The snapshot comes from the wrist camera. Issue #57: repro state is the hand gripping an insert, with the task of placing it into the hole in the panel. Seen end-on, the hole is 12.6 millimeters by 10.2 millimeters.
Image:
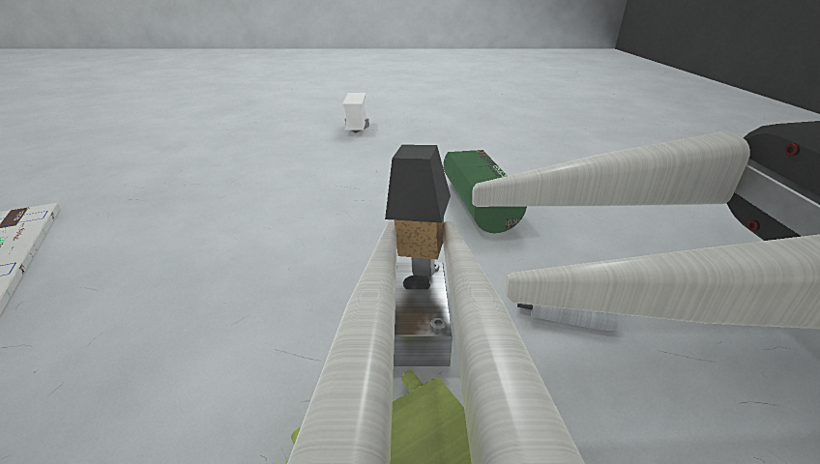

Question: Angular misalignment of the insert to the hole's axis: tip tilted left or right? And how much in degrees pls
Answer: 4 degrees right
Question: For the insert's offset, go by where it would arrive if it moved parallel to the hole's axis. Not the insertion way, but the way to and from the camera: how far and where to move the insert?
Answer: 6 mm closer to the camera
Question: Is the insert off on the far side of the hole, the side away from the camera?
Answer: Yes
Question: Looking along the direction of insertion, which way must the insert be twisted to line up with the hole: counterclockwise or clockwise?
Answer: counterclockwise
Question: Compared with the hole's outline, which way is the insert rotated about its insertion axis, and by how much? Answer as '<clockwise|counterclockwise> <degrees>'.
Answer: clockwise 14
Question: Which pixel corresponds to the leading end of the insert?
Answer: (423, 271)
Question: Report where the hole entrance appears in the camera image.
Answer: (416, 283)
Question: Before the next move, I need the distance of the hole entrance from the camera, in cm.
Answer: 19.2 cm
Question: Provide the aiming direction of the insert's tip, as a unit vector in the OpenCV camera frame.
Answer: [0.08, 0.85, 0.52]
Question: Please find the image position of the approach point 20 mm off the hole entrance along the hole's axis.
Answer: (417, 248)
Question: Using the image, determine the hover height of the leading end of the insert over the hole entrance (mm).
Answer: 2
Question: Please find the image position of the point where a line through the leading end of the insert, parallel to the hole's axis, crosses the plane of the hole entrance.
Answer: (423, 275)
